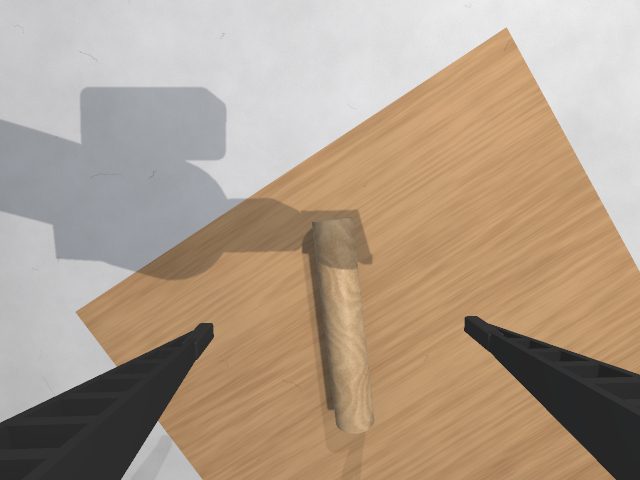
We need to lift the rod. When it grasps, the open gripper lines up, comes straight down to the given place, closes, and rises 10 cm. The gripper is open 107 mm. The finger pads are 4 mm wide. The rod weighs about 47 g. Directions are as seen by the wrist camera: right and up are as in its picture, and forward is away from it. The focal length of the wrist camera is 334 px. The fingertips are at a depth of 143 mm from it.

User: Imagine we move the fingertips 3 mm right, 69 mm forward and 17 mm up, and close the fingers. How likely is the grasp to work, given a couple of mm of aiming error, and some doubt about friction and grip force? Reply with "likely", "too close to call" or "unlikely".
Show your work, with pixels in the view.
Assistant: Open fingertips: [253, 274] and [422, 270]
Their height above the table: 23 mm
Way in: clear.
The fingers overlap it by 4 mm from their tips.
They meet a corner or a slope.
That's too steep for friction to hold.
Answer: unlikely

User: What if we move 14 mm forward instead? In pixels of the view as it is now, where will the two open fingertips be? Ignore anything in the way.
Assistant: [223, 322] and [451, 316]

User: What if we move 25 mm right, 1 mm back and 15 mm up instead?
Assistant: [272, 295] and [522, 289]

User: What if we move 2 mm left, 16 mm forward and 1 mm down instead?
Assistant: [220, 322] and [445, 316]

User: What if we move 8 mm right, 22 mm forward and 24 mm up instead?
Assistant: [244, 268] and [460, 263]

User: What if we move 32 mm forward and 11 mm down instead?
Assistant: [233, 334] and [437, 329]

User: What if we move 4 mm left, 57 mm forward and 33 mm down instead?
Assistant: [237, 360] and [416, 355]

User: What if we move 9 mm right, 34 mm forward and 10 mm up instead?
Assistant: [252, 293] and [454, 288]

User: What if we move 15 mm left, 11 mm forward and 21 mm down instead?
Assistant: [189, 369] and [421, 362]
